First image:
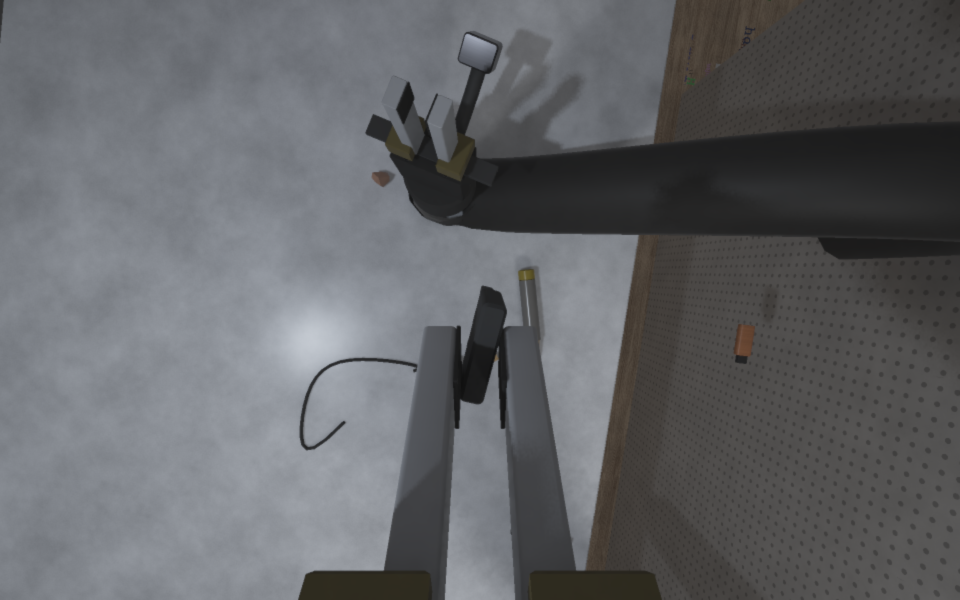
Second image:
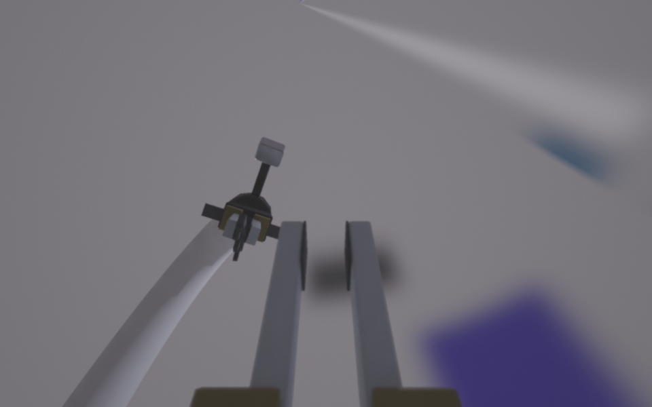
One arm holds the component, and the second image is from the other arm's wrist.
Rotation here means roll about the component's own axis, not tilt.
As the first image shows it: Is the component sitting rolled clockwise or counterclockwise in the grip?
Clockwise
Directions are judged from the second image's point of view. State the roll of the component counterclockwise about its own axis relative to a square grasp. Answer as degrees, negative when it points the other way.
13.8
